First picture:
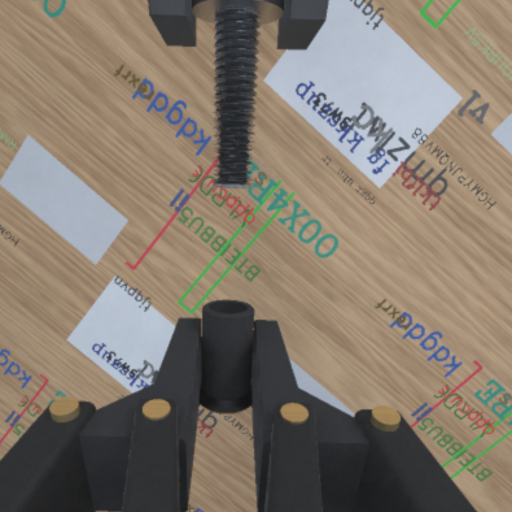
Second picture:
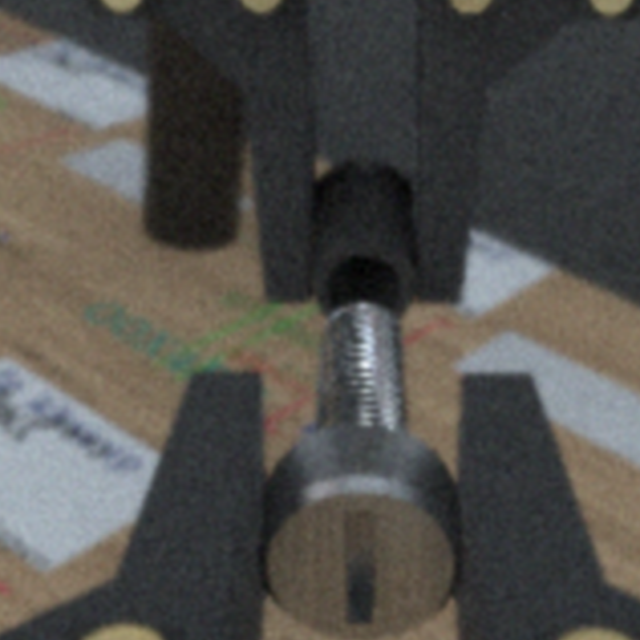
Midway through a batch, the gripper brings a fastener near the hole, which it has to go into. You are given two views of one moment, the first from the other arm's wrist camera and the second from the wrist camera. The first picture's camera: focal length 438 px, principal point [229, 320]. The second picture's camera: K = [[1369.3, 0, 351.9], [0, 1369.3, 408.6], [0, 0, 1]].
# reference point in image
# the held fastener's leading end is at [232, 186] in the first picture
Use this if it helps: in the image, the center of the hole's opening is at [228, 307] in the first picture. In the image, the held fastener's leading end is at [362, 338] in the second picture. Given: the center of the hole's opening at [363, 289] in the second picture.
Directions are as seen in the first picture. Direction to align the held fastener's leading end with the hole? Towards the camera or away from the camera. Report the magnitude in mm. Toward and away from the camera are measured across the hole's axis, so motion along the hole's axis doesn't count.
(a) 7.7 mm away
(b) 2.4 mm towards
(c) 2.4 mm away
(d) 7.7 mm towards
a

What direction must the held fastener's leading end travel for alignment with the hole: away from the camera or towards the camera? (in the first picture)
away
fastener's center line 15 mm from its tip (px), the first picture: [235, 97]
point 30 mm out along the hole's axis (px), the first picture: [232, 166]
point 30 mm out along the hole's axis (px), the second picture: [362, 427]
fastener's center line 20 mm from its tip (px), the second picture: [361, 452]
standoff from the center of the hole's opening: 26.5 mm
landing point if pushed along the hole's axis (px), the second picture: [362, 226]
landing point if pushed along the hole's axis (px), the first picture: [228, 319]
